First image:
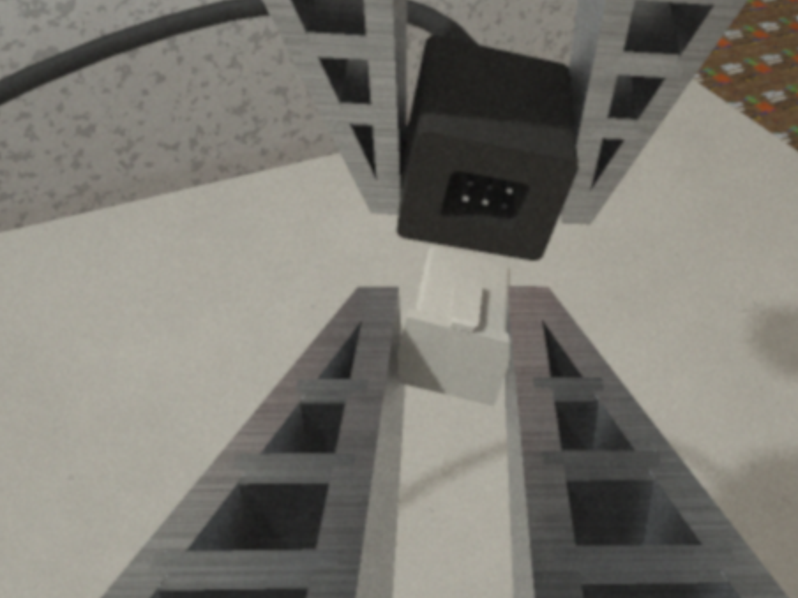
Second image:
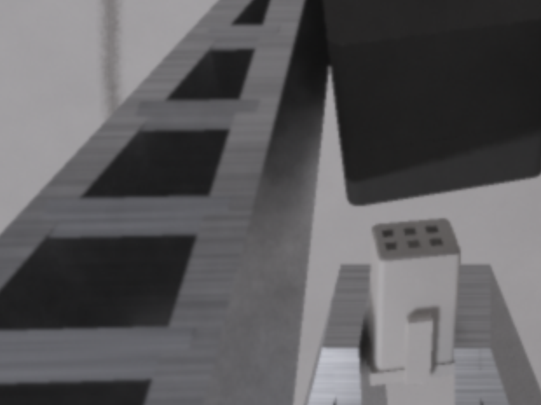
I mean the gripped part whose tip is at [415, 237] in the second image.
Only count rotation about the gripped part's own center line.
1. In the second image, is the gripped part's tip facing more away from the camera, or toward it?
Toward

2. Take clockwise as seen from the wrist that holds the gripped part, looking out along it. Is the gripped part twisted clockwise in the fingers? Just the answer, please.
Yes

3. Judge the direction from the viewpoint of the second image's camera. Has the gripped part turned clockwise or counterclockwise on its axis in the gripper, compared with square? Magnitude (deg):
15 deg counterclockwise

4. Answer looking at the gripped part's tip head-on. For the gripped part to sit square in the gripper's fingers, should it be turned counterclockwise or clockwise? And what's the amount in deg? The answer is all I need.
15 deg clockwise

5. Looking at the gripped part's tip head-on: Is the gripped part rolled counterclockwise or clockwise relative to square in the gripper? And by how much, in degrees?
15 deg counterclockwise
